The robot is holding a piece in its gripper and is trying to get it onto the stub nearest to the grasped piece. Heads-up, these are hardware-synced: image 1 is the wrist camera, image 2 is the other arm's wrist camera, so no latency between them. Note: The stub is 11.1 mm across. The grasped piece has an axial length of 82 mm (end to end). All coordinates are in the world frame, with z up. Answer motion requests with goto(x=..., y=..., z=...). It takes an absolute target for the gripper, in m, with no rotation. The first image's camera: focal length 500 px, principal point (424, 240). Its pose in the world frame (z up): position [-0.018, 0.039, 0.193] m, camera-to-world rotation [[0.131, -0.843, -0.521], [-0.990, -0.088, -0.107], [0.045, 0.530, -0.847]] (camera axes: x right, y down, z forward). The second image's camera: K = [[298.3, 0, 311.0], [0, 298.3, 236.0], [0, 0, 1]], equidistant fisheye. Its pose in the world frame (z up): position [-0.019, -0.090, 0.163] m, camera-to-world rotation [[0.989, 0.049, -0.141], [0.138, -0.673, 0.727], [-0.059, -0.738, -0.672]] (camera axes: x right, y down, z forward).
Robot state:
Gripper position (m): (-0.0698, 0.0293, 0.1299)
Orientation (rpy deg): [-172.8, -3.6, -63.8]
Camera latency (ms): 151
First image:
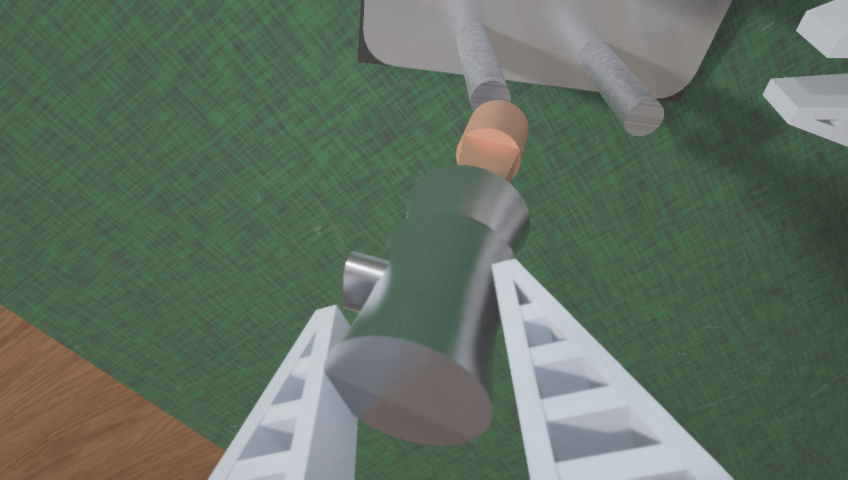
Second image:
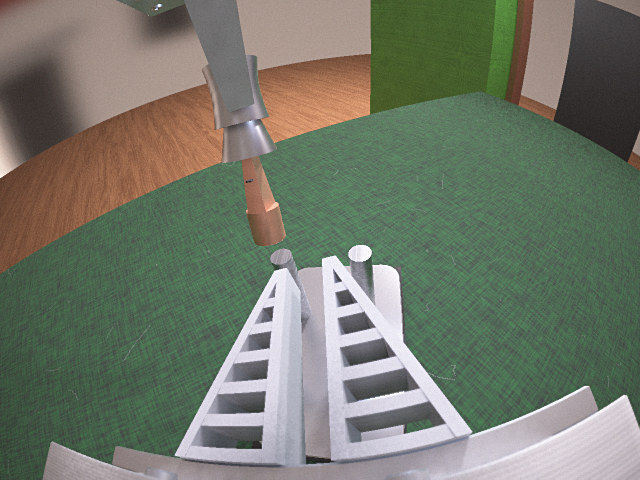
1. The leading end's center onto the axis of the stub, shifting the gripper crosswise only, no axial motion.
goto(x=-0.0682, y=0.0301, z=0.1301)
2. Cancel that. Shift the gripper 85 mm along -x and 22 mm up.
goto(x=-0.1548, y=0.0293, z=0.1519)
